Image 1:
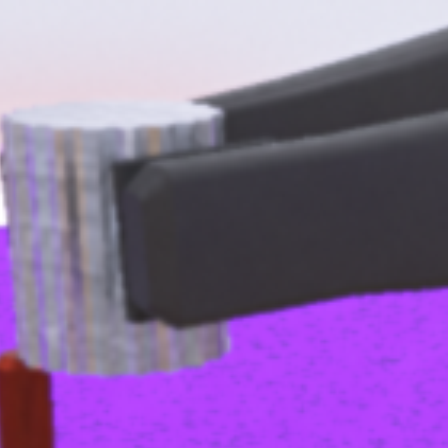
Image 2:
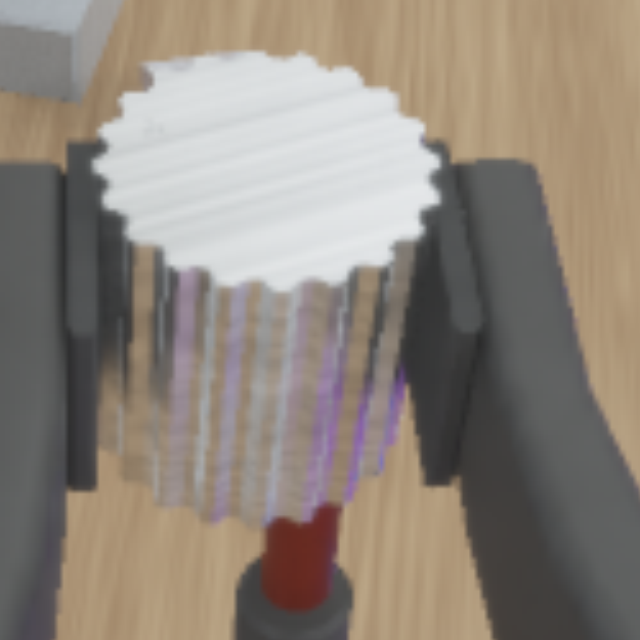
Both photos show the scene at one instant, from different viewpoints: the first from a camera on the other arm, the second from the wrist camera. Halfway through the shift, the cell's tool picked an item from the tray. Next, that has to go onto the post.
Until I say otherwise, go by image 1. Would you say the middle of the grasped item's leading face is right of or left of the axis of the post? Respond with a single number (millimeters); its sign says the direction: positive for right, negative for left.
8.7
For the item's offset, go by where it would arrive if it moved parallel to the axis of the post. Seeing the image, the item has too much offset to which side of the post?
The right
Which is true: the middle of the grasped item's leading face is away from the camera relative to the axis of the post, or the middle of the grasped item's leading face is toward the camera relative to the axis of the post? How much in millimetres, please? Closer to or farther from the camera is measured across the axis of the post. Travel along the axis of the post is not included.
Toward, 1.8 mm
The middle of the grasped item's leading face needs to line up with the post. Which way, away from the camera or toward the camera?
Away
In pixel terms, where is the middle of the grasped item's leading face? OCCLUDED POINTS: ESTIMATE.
[124, 351]
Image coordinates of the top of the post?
[20, 352]
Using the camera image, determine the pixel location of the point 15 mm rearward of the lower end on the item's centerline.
[114, 167]
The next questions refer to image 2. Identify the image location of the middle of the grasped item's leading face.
[245, 405]
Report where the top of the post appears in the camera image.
[324, 314]
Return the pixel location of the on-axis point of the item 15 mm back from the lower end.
[262, 221]
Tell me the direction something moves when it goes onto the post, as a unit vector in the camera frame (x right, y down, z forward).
[0.02, 0.74, 0.67]
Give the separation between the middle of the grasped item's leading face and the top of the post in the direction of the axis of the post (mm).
0.3 mm
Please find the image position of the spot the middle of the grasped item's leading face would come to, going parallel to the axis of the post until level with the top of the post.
[245, 408]
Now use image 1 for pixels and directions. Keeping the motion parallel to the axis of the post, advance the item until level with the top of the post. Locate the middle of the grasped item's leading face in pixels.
[124, 354]
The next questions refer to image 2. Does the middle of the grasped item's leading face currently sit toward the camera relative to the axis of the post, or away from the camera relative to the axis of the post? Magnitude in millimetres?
Toward, 7.9 mm
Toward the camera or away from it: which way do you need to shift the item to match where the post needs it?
Away
